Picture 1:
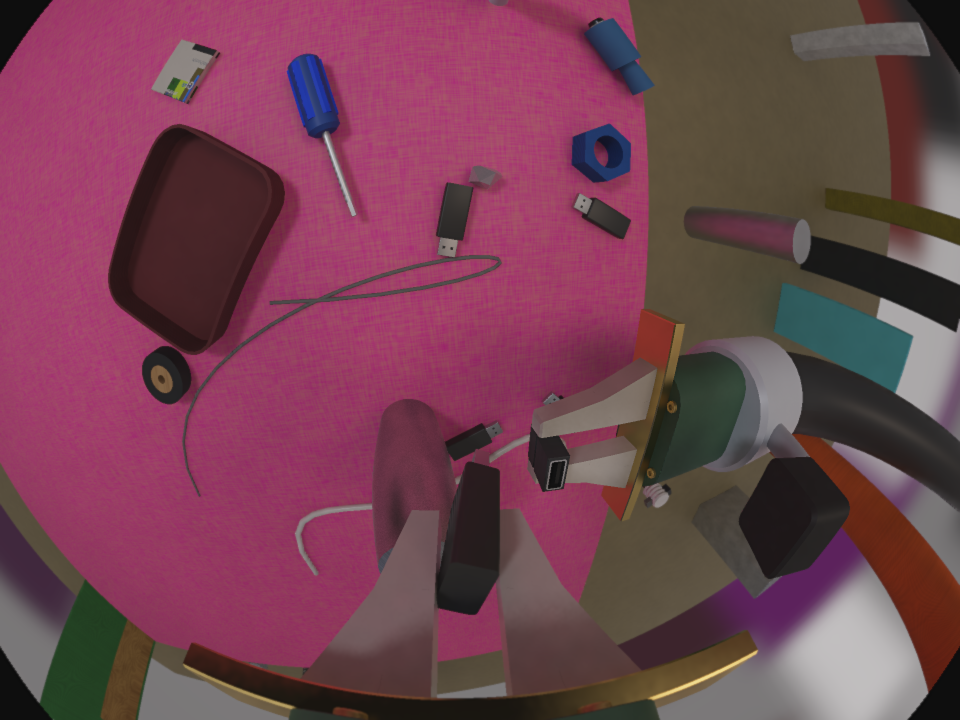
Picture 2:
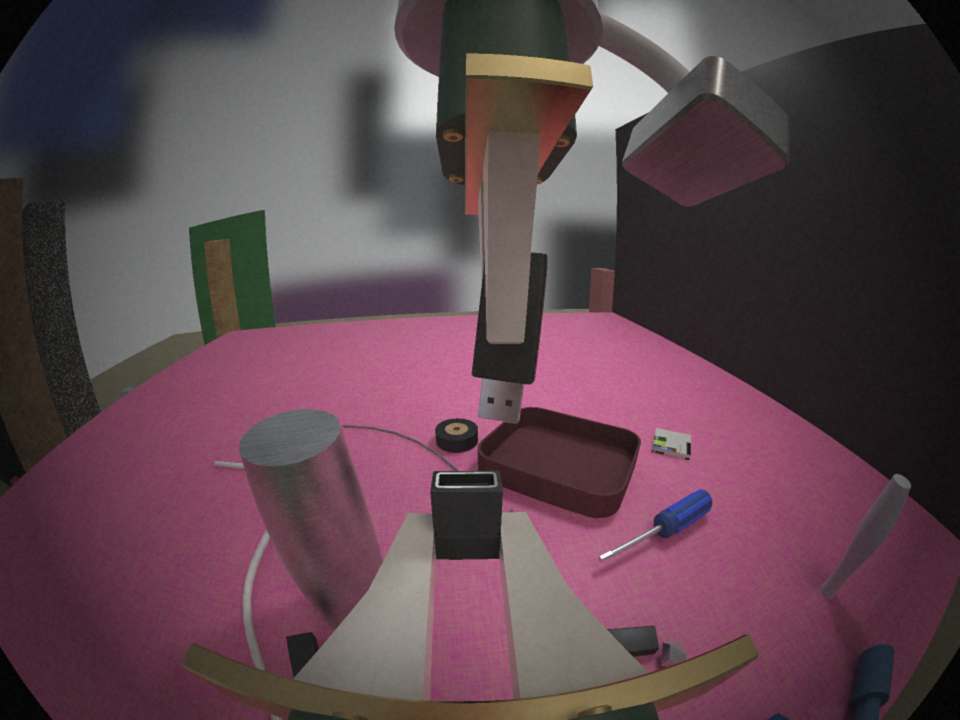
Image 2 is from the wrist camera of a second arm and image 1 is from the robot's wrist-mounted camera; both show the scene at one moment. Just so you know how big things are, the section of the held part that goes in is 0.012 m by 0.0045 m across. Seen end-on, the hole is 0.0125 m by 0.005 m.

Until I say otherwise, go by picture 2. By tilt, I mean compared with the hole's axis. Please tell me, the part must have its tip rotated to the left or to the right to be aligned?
To the right.
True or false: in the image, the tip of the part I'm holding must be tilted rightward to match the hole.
True
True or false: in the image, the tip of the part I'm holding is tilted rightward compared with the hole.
False
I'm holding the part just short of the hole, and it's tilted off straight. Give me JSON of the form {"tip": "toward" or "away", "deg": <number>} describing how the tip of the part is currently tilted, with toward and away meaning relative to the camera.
{"tip": "toward", "deg": 11}
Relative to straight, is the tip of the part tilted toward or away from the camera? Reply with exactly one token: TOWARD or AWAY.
TOWARD
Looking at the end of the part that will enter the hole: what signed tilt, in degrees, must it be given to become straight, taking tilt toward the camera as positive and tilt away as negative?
-11°
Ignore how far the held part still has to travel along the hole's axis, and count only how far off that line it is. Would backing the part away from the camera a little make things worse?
Yes
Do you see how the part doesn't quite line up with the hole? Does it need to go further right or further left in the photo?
It needs to go further left.
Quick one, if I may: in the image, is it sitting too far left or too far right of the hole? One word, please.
right
